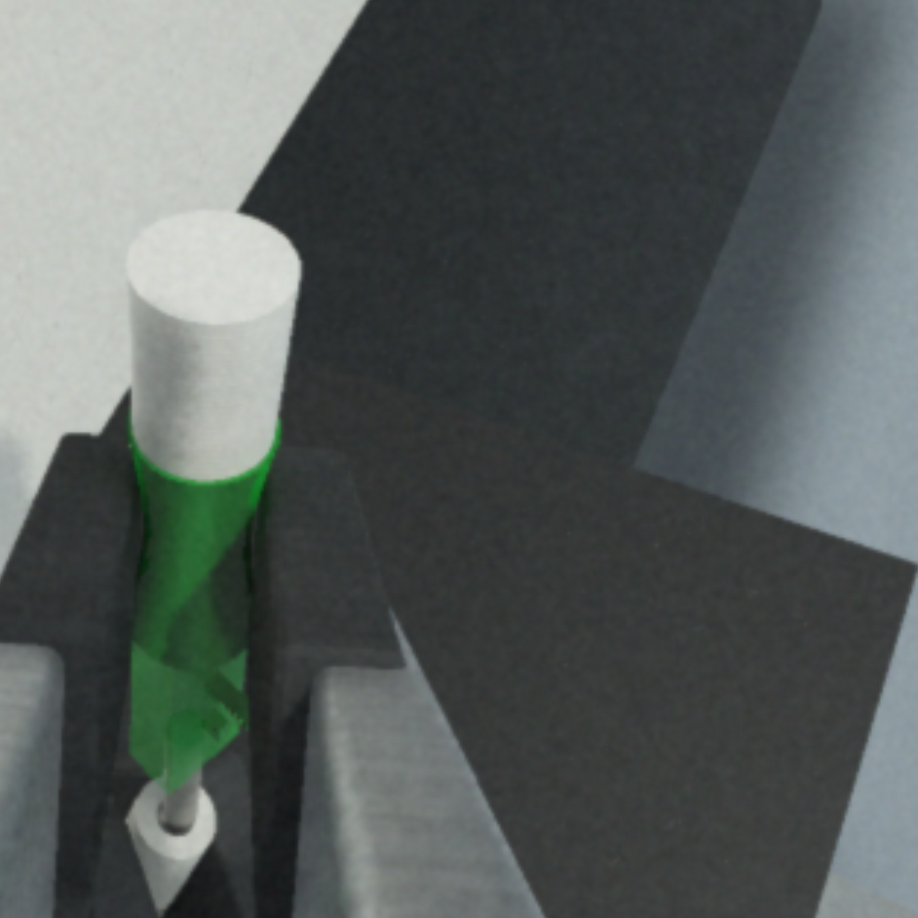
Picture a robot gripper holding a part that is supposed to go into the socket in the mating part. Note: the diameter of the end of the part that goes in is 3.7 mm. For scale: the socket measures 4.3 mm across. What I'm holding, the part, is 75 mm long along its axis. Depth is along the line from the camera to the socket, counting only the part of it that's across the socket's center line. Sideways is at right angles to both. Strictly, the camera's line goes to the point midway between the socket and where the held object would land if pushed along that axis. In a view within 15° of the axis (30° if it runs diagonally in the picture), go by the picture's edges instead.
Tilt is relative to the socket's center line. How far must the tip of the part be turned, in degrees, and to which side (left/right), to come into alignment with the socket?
12 degrees, left
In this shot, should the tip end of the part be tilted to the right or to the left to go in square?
It should be tilted to the left.
